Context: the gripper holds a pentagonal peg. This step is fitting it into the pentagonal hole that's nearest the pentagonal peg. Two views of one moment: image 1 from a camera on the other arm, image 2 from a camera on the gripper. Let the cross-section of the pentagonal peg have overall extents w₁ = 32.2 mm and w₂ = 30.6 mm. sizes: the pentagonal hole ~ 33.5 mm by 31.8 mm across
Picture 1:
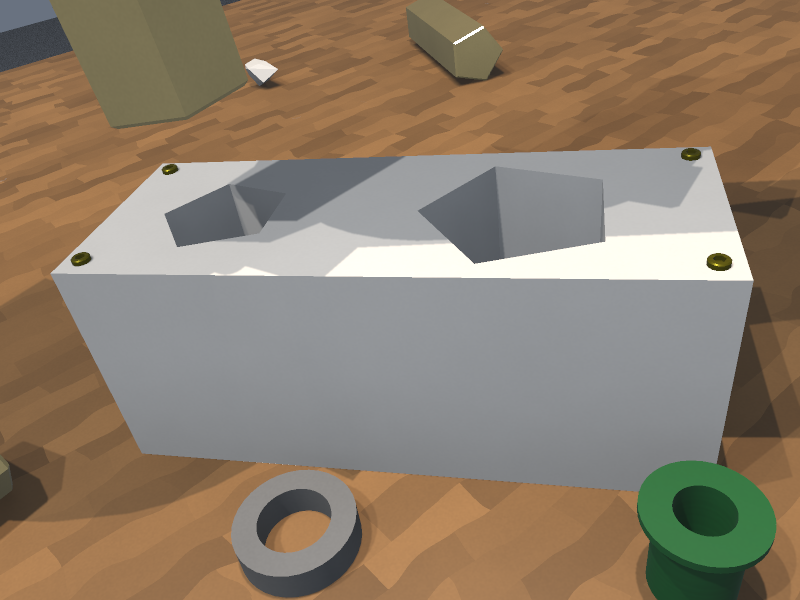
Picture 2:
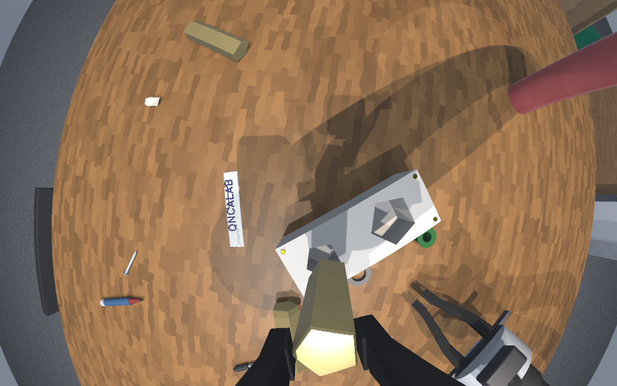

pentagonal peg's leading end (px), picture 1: [180, 101]
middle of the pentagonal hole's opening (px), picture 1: [223, 213]
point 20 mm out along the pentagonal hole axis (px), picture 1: [201, 142]
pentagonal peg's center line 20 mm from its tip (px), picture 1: [143, 13]
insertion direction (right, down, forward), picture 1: [0.13, 0.80, 0.59]
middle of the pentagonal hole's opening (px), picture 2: [322, 260]
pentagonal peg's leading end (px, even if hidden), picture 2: [329, 275]
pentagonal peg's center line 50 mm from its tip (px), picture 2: [328, 303]
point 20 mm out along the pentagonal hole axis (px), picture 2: [324, 266]
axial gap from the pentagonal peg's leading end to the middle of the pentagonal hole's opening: 32 mm
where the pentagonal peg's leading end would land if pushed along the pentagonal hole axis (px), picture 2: [326, 264]
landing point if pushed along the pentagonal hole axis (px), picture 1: [219, 222]
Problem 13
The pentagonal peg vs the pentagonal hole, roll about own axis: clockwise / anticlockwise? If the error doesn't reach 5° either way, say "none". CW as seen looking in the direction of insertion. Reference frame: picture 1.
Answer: clockwise
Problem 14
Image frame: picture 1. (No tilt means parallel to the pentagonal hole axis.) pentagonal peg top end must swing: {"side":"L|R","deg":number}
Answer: {"side":"R","deg":5}
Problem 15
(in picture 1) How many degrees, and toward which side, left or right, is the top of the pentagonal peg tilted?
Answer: 5 degrees, left
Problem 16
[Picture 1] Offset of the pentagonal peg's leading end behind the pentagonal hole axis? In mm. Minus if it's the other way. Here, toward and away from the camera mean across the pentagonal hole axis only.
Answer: -5
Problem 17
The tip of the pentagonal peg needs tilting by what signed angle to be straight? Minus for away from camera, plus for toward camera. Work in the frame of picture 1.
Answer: -3°
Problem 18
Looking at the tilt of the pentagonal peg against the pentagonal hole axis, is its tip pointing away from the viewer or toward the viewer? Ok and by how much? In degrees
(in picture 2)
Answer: toward, 2°
